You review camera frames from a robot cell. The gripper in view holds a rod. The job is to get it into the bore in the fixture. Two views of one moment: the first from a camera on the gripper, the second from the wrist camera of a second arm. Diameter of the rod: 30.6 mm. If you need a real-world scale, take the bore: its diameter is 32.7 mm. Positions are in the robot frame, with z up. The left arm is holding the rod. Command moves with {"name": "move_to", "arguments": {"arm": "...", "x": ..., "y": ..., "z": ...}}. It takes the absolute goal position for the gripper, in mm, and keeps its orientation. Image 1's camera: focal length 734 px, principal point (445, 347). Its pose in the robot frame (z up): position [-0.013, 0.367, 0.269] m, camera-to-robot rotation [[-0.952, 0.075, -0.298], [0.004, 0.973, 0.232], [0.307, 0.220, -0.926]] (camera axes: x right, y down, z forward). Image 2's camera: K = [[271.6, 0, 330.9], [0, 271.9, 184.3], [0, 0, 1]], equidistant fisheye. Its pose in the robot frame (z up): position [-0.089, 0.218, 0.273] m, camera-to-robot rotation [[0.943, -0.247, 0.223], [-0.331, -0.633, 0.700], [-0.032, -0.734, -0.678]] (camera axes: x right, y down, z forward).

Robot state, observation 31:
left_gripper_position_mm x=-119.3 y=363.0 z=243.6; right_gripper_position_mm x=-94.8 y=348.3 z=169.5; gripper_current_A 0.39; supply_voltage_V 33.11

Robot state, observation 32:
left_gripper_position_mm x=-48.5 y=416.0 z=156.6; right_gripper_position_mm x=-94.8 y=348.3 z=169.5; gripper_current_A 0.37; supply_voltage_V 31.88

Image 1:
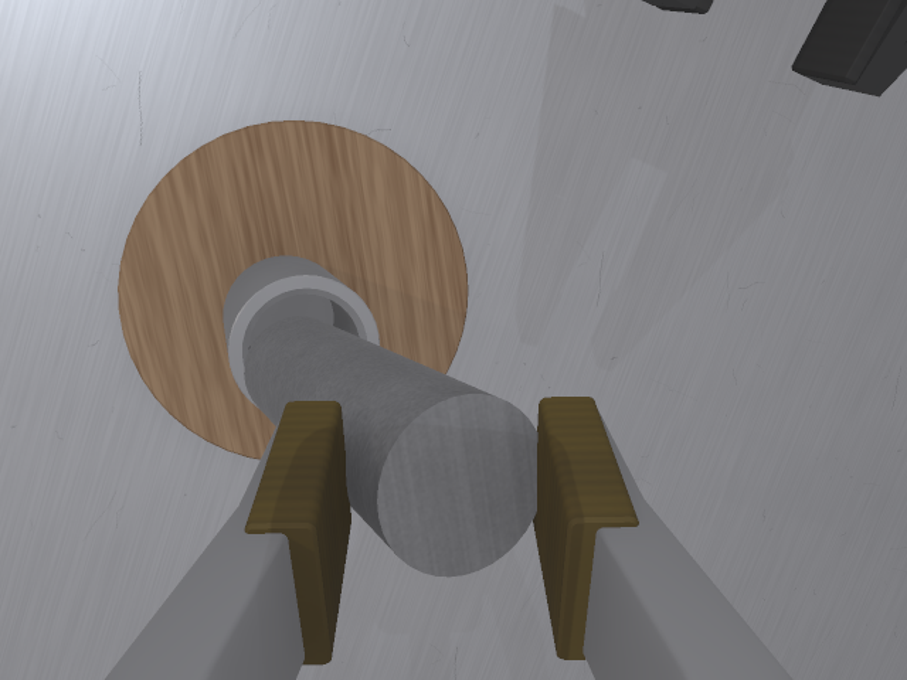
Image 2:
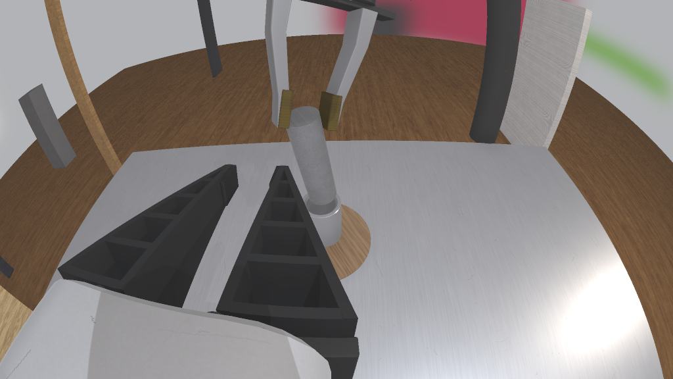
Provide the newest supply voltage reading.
31.88 V
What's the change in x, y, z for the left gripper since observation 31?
x=70.8 y=53.0 z=-87.0
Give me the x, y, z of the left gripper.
x=-48.5 y=416.0 z=156.6
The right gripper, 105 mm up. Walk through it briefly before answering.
Now at x=-94.8 y=348.3 z=169.5
Move by x=0.0 y=0.0 z=105.0
x: -94.8 + 0.0 = -94.8
y: 348.3 + 0.0 = 348.3
z: 169.5 + 105.0 = 274.5
Answer: {"name": "move_to", "arguments": {"arm": "right", "x": -94.8, "y": 348.3, "z": 274.5}}
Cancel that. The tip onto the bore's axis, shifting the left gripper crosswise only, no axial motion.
{"name": "move_to", "arguments": {"arm": "left", "x": -52.0, "y": 412.6, "z": 156.6}}
